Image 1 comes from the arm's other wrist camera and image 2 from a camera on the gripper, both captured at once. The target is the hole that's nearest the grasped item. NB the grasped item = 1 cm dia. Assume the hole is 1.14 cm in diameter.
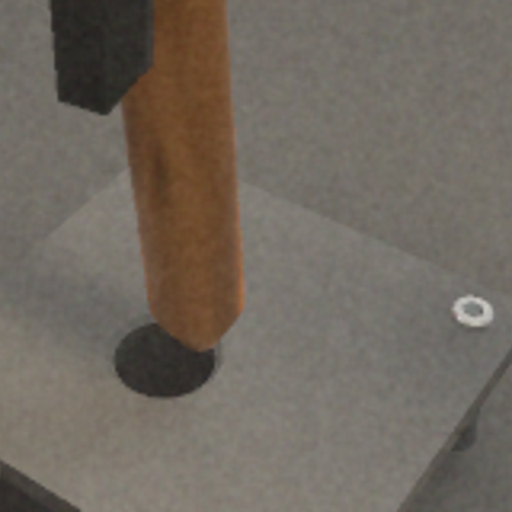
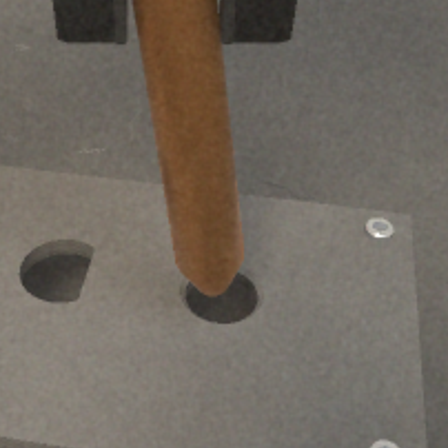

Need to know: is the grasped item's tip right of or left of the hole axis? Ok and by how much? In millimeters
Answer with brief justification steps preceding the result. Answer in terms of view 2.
Lower end at (213, 284), hole at (221, 291)
Gap along the axis ≈ 7.3 mm
Pushed straight in, it lands at (211, 318)
Its miss has a component of 8.6 px left
Scale that way ≈ 6.54 px/mm
Offset = 8.6 / 6.54 = 1.3 mm
So: 1.3 mm left
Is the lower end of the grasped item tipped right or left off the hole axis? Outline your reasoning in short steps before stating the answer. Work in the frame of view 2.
Lower end at (213, 284)
30 mm back along its center line: (191, 123)
If it were straight, that would be at (222, 120)
The difference has a component of 30.7 px left
At about 7.81 px/mm, that's 30.7 / 7.81 = 3.9 mm
Its rear end leans asin(3.9 / 30) = 7° that way, so its lower end points right
So: Right
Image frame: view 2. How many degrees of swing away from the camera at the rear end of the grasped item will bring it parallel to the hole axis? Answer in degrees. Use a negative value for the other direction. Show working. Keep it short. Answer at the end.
If it were straight, the grasped item would be seen about 43° from end-on
It's seen about 43° from end-on
Its rear end leans 43 - 43 = 0°
So: 0
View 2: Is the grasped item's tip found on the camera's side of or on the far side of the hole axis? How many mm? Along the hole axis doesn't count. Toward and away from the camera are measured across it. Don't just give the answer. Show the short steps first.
View 2: lower end at (213, 284), hole at (221, 291)
View 1: lower end at (200, 333), hole at (164, 353)
Let g be the gap along the axis, d the offset away from view 2's camera, and s the offset to the right in view 2
s ≈ -1.3 mm
In view 2 it looks 0.9 mm out along the axis: 0.68 g + 0.73 d = 0.9
In view 1 it looks 3.9 mm across the axis (right is positive): -0.83 d + 0.55 s = 3.9
Solving: g = 7.3 mm, d = -5.6 mm
So: 5.6 mm to the camera's side
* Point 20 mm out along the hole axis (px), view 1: (158, 218)
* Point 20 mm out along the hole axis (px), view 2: (227, 194)
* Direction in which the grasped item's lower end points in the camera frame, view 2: [0.13, 0.81, 0.57]
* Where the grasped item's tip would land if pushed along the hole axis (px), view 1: (201, 380)
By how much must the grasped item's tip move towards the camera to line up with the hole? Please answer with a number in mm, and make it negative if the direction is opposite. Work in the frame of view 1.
-4.0
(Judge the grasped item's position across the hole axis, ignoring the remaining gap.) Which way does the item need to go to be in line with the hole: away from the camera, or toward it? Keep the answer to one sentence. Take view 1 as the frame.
It needs to go away from the camera.
